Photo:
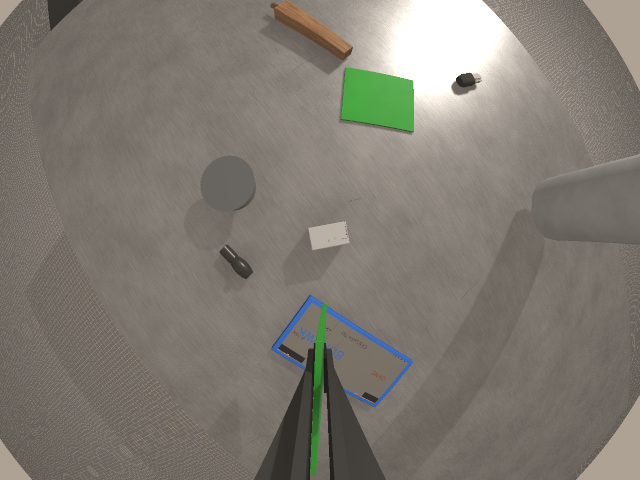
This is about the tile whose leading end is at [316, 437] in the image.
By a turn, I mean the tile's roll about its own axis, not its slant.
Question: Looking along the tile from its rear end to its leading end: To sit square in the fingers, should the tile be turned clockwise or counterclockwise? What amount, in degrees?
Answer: Counterclockwise, 3 deg

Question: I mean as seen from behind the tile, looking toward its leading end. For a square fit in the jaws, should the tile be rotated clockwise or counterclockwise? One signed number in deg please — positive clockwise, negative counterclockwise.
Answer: -3

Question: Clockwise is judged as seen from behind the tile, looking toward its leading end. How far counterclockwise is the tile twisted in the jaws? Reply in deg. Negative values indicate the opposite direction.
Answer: -3
